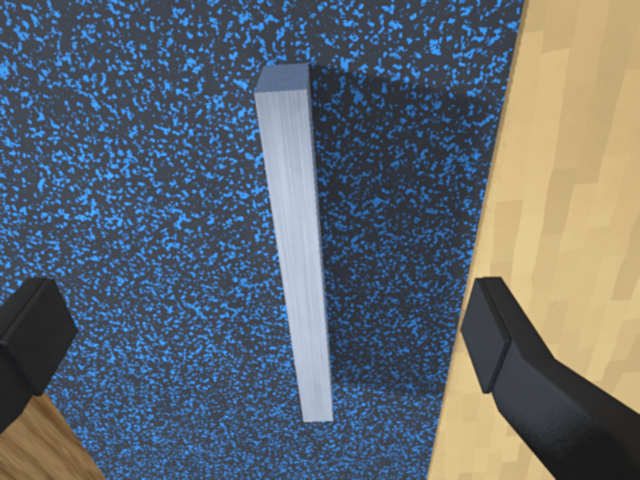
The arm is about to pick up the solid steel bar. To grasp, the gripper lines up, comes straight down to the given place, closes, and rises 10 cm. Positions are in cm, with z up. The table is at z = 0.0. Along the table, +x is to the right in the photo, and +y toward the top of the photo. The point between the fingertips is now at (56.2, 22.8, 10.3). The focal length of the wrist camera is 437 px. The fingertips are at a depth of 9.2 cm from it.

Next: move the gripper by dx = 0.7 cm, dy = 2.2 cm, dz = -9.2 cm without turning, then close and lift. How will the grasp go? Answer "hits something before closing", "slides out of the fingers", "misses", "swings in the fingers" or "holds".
swings in the fingers
